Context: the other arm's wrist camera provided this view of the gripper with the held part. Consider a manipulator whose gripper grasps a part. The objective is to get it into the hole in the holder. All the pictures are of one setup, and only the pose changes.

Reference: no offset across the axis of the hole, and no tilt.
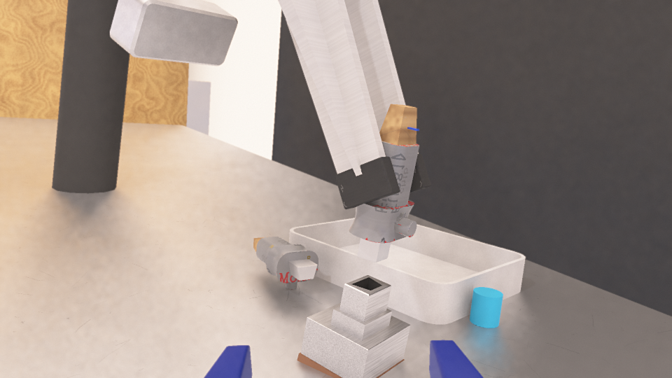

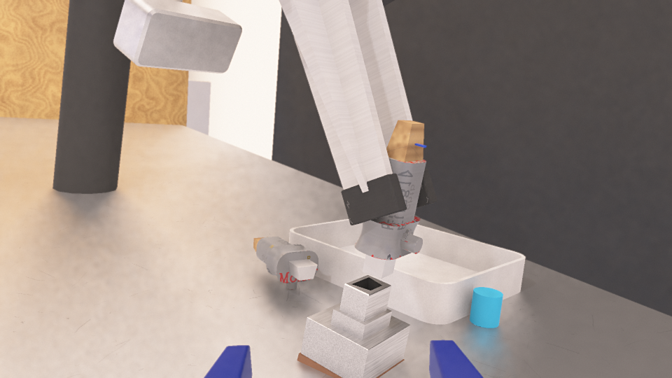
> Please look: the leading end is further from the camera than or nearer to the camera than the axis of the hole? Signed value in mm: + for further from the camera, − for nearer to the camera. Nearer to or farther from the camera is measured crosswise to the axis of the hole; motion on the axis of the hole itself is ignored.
-2.2
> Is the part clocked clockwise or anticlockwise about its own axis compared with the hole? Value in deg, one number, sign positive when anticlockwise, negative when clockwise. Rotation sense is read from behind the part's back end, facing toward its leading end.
0
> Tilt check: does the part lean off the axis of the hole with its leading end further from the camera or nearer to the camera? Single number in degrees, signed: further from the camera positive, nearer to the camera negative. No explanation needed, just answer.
0
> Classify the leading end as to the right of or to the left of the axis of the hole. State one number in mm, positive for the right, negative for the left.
3.6
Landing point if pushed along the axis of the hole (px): [375, 287]

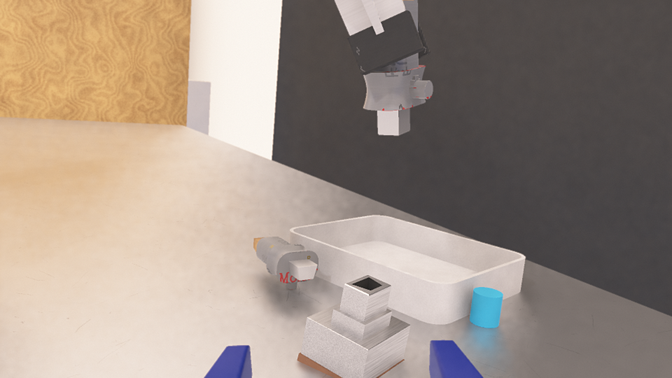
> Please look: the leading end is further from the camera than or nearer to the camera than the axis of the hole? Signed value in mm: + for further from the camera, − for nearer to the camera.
0.8
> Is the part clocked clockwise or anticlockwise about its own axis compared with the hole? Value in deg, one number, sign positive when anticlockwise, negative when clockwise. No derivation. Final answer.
2
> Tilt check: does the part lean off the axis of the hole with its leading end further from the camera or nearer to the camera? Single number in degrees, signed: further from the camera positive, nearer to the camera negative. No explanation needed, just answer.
6
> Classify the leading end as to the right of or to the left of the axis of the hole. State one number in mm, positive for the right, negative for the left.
-1.3
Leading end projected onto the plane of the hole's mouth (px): [365, 282]

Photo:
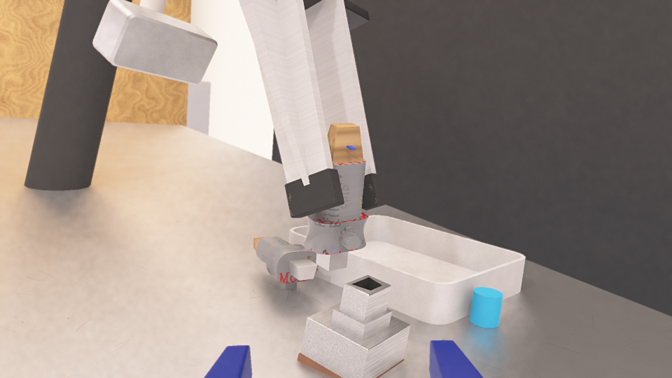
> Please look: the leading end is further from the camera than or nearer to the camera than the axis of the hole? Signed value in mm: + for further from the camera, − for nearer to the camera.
11.7
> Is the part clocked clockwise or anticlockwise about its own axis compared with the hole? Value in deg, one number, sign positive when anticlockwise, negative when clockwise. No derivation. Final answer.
-23
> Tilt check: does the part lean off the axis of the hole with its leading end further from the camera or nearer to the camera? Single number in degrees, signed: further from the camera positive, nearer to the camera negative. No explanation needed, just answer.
6
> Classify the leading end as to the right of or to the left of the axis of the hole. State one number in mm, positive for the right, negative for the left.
-17.6
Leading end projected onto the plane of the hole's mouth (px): [332, 267]

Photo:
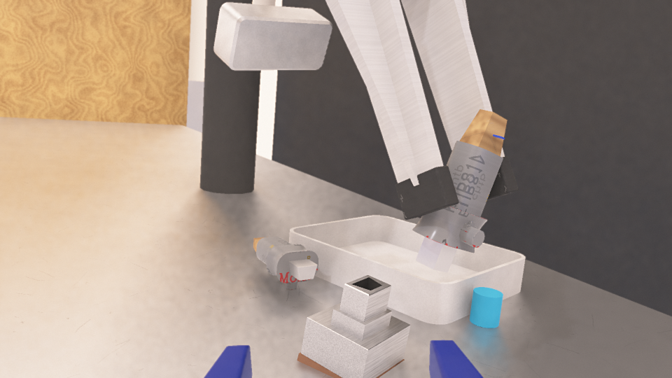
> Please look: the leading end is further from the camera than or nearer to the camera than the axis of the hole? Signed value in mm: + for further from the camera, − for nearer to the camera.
-9.8
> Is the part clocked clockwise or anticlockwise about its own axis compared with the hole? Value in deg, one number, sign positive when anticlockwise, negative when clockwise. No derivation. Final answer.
-17
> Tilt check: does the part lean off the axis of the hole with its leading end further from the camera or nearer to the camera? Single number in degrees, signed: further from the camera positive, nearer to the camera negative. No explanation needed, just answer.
-11
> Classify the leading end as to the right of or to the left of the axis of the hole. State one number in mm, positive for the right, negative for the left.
25.8
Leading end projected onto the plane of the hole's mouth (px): [424, 306]

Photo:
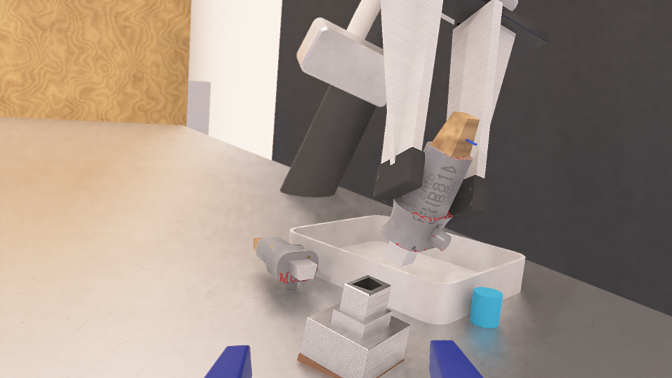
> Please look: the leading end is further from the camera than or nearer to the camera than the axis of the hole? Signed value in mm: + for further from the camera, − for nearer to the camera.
-5.4
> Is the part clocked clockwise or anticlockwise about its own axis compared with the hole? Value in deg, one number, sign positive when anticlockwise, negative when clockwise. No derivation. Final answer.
-4
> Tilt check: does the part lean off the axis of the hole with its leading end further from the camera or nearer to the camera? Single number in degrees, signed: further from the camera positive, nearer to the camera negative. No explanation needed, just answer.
6
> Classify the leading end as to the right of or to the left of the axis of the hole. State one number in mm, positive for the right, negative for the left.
11.2
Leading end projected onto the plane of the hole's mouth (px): [392, 294]

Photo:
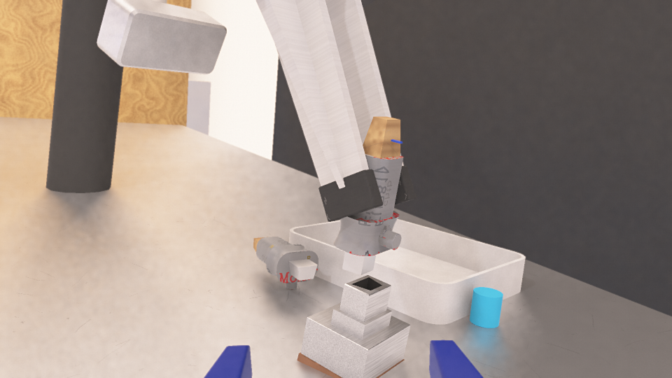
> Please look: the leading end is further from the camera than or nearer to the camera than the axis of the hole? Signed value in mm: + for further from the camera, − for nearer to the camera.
-2.8
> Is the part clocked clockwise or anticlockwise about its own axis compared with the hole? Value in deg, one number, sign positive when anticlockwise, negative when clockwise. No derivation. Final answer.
0
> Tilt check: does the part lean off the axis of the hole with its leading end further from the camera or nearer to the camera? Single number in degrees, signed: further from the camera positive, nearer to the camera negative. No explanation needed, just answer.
1
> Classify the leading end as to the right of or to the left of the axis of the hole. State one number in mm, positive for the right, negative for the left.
-5.4
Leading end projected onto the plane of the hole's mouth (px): [356, 284]

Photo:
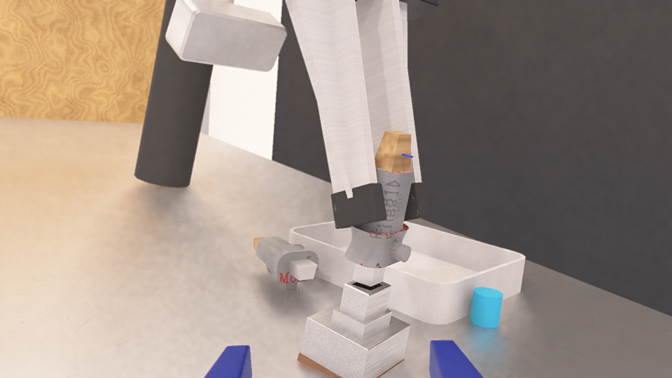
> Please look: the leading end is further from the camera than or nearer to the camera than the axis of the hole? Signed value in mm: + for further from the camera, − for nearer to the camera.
0.0
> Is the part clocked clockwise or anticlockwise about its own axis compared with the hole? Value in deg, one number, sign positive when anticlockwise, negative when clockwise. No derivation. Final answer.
0
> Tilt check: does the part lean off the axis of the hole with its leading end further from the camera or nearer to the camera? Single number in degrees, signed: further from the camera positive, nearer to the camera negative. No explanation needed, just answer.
0
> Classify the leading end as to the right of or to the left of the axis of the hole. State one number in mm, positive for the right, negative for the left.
-0.1
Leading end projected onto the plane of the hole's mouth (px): [368, 284]
